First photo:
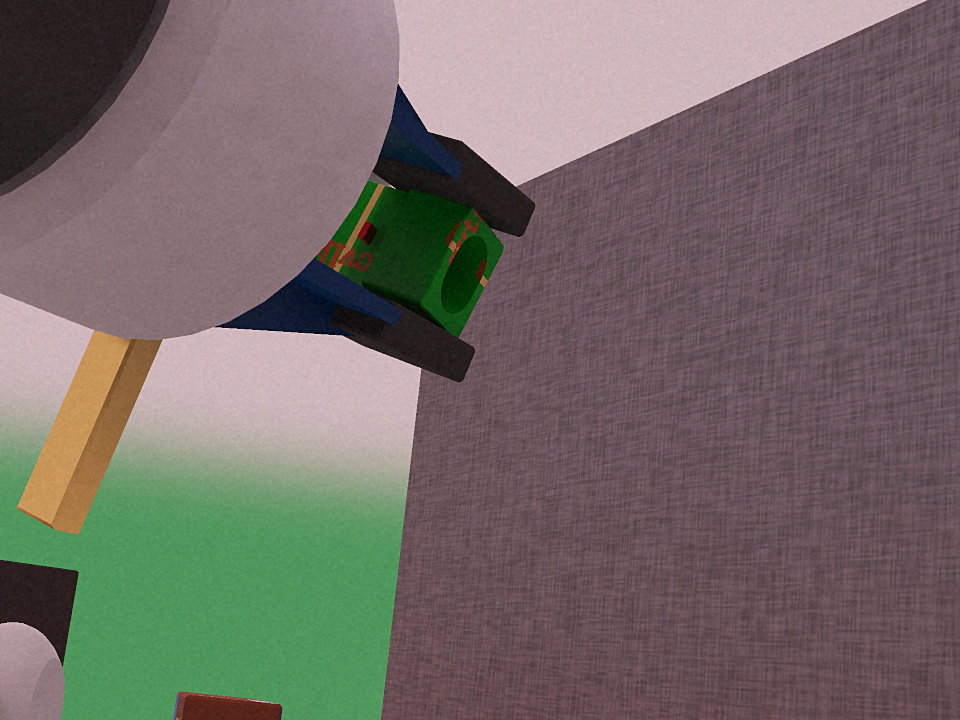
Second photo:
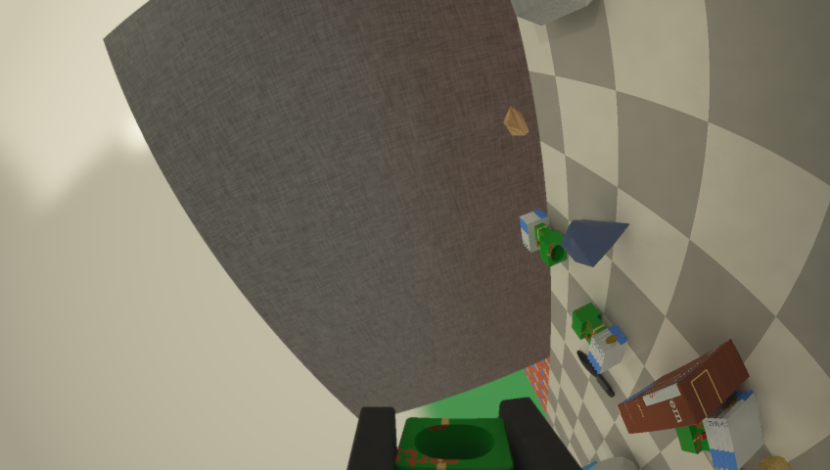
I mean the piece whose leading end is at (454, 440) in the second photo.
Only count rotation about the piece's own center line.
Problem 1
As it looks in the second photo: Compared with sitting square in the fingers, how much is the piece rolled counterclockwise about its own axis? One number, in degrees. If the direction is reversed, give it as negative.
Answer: -9

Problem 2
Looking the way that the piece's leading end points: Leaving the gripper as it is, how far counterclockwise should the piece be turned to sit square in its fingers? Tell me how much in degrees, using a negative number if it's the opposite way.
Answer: -9

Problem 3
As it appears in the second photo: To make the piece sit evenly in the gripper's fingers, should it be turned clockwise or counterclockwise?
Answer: counterclockwise

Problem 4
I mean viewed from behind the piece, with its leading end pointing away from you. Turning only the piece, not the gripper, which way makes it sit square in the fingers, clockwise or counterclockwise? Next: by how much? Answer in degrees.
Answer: 9° clockwise
